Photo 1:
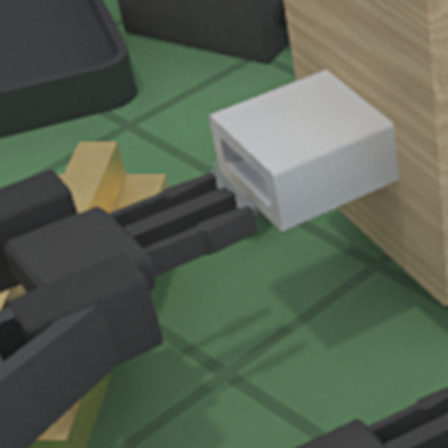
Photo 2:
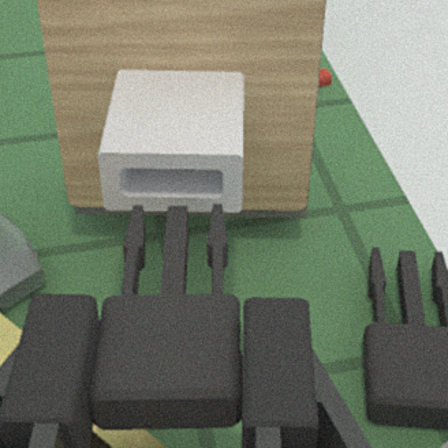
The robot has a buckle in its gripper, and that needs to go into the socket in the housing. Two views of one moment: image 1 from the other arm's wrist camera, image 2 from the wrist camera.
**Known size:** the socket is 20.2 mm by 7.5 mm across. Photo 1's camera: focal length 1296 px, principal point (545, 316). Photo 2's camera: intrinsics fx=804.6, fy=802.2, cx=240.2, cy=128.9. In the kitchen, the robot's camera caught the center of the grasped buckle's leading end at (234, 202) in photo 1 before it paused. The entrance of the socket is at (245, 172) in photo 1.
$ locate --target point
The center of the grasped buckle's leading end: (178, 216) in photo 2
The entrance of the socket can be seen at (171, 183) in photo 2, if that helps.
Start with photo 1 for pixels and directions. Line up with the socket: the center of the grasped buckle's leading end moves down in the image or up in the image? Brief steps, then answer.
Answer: Tip at (234, 202), socket at (245, 172)
Gap along the axis ≈ 4.3 mm
Pushed straight in, it lands at (252, 194)
Its miss has a component of 23.0 px down in the image
Scale that way ≈ 4.83 px/mm
Offset = 23.0 / 4.83 = 4.8 mm
Final answer: up

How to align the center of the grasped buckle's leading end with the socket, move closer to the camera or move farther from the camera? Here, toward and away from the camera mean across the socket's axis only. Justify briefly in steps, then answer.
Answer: Photo 1: tip at (234, 202), socket at (245, 172)
Photo 2: tip at (178, 216), socket at (171, 183)
Let g be the gap along the axis, d the offset away from photo 1's camera, and s the offset downward in photo 1
s ≈ 4.8 mm
In photo 1 it looks 4.7 mm out along the axis: 0.95 g + 0.31 d = 4.7
In photo 2 it looks 2.1 mm across the axis (right is positive): -0.71 d + 0.7 s = 2.1
Solving: g = 4.4 mm, d = 1.8 mm
Final answer: closer

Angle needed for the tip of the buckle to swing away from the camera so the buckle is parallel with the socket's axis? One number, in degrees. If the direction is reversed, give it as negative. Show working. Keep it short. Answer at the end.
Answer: If it were straight, the buckle would be seen about 73° from end-on
It's seen about 71° from end-on
Its rear end leans 73 - 71 = 2° closer to the camera, so its tip points farther from the camera
Final answer: -2
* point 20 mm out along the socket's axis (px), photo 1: (157, 209)
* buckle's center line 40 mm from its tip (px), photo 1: (52, 277)
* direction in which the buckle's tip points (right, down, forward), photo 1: [0.77, -0.41, 0.49]
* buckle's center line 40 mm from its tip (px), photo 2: (167, 389)
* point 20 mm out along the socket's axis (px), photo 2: (163, 258)
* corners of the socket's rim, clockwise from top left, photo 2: (118, 167), (223, 169), (223, 198), (121, 196)
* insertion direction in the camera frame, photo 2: [0.01, -0.61, 0.79]
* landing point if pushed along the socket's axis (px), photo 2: (180, 201)
